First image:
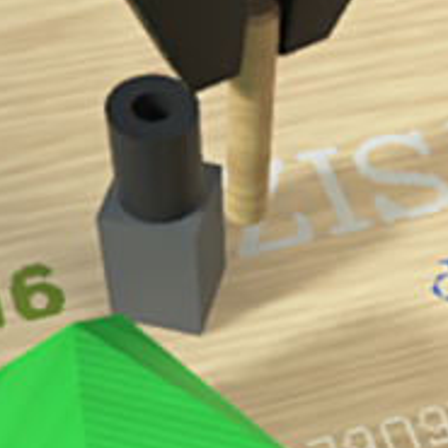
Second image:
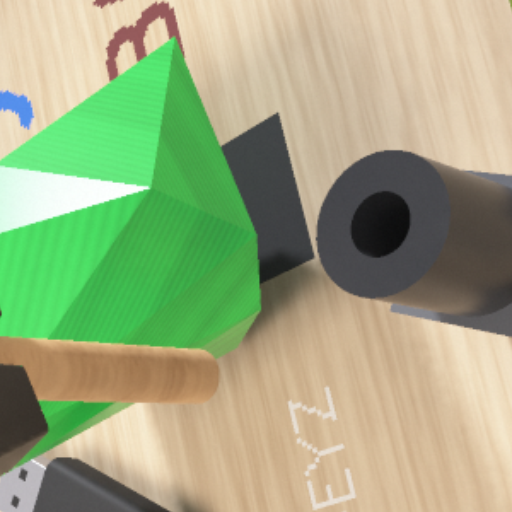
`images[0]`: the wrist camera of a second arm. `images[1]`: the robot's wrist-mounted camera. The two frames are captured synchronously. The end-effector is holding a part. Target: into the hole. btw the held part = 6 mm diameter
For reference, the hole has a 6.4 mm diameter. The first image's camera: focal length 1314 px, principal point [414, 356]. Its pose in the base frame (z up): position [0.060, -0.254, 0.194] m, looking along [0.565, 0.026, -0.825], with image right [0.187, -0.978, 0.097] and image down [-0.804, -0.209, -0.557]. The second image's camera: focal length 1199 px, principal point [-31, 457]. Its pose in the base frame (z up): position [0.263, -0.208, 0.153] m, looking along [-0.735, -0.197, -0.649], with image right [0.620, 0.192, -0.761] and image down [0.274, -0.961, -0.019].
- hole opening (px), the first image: [152, 107]
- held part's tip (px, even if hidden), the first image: [246, 212]
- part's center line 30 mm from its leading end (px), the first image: [252, 62]
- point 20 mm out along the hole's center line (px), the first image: [142, 5]
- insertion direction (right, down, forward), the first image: [-0.10, 0.56, 0.82]
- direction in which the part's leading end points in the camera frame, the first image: [-0.13, 0.54, 0.83]
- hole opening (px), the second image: [380, 224]
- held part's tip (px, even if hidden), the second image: [202, 376]
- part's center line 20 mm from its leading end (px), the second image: [72, 371]
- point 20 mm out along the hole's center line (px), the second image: [255, 190]
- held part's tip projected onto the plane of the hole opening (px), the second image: [203, 377]
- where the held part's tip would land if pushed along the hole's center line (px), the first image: [246, 214]
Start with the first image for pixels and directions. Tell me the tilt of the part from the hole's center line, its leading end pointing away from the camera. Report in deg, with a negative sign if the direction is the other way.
+1
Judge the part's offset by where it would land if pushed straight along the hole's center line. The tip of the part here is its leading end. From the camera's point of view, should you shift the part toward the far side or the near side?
The far side
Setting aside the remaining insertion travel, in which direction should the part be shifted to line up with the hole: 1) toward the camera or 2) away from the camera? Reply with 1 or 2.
2
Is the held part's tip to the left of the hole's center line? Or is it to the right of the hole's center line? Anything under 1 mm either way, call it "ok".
right
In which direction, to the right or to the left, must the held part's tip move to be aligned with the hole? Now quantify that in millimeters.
left, 12.8 mm
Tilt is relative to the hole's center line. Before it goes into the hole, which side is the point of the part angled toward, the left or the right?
It's angled toward the left.
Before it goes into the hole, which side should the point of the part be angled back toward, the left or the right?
It should be angled back toward the right.
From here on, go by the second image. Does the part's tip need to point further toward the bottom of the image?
Yes
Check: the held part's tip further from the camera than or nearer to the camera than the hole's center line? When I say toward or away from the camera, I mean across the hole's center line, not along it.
further
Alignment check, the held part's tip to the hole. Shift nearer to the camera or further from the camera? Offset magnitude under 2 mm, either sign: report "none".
nearer
